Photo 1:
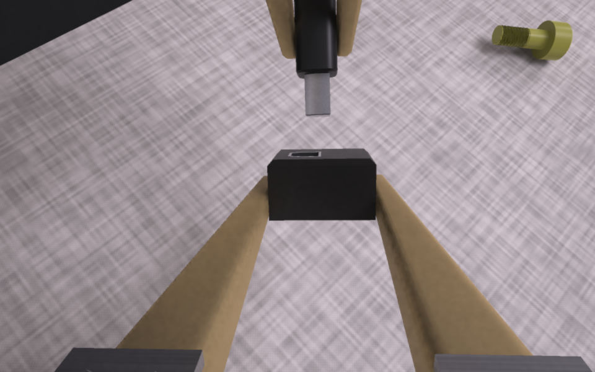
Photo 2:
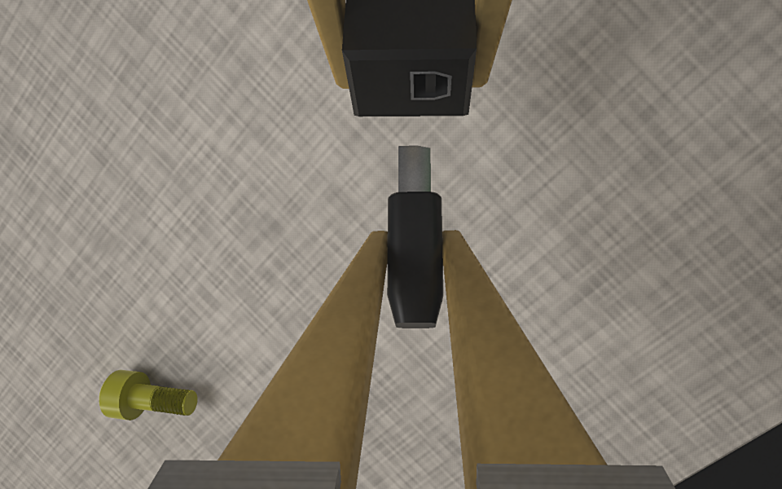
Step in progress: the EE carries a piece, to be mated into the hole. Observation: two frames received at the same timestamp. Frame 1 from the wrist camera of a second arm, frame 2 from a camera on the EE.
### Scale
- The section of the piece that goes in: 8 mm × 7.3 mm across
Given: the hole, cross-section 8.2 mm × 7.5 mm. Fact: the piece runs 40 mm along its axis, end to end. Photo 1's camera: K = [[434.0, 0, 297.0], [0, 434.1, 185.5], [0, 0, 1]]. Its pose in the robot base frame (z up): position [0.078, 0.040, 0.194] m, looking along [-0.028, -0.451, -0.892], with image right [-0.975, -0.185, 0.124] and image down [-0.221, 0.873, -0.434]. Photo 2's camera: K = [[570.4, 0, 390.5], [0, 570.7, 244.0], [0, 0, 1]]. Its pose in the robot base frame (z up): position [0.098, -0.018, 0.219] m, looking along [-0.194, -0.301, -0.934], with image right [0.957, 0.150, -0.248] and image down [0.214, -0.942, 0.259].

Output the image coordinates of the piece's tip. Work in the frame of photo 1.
(318, 116)
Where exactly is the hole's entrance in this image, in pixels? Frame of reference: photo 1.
(304, 154)
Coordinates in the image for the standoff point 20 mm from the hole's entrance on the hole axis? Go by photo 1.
(303, 80)
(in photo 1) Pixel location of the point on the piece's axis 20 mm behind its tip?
(316, 47)
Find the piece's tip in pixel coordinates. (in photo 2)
(414, 152)
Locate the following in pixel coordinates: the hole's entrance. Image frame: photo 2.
(430, 86)
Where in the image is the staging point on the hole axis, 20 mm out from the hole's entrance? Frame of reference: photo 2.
(430, 164)
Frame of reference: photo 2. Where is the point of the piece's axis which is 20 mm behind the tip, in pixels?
(415, 234)
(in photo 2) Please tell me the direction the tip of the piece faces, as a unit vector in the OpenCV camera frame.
[0.01, -0.96, 0.27]
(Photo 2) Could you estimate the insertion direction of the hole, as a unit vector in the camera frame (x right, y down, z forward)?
[0.03, -0.92, 0.39]
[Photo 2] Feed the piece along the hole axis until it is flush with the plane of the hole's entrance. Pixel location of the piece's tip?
(415, 117)
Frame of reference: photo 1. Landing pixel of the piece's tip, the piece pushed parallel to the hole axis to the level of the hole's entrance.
(318, 148)
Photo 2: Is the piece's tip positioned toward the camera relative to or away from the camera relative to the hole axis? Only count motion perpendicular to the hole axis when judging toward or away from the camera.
Away
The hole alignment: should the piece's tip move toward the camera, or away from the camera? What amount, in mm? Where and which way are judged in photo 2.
Toward, 11.6 mm
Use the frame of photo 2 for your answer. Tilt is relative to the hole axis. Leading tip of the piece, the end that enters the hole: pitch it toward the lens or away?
Away
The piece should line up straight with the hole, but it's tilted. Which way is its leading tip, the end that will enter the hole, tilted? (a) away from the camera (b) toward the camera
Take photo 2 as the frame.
b
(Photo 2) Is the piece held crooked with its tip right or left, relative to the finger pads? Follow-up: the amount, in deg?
0°
